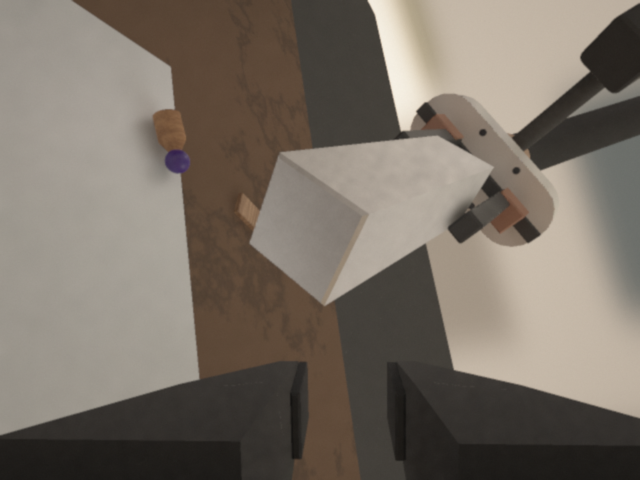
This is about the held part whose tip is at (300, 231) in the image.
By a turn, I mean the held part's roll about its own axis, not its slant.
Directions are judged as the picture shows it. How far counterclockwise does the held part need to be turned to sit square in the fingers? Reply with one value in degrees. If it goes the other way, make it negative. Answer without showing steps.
-19

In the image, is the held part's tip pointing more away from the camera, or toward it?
toward

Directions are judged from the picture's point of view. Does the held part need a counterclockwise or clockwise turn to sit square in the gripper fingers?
clockwise

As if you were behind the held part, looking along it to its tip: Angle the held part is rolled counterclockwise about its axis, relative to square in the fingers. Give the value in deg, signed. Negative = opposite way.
-19

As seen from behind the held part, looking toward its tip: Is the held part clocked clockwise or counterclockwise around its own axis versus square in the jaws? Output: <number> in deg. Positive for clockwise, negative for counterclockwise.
19
